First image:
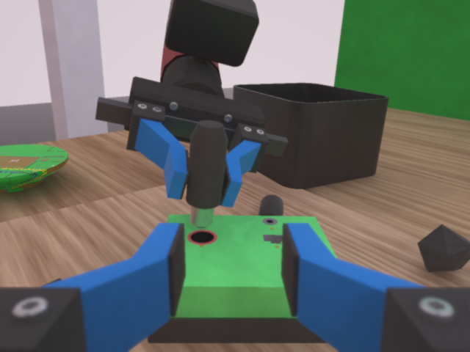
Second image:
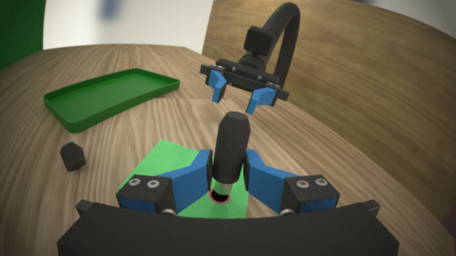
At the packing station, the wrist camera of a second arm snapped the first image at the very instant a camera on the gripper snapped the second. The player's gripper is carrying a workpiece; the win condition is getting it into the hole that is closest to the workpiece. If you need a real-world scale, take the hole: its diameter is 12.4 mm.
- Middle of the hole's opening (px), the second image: (219, 195)
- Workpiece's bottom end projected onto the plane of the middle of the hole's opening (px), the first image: (200, 235)
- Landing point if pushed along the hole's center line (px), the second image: (220, 196)
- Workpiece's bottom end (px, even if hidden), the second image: (222, 190)
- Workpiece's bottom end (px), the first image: (201, 223)

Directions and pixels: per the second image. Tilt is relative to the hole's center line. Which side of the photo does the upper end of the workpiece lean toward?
The left.

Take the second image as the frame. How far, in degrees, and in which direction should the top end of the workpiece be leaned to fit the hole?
5° to the right

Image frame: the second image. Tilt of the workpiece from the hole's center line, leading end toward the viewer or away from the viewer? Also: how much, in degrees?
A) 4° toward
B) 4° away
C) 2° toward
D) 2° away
A
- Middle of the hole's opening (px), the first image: (202, 237)
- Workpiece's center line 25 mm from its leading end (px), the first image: (205, 180)
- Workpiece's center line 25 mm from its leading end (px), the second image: (228, 160)
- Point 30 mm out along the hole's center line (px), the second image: (229, 164)
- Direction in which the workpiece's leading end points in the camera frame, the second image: [-0.16, 0.90, 0.40]
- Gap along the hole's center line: 7.2 mm

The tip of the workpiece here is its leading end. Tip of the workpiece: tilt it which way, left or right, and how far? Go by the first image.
4° to the right

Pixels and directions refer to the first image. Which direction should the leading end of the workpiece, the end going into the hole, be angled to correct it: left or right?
right
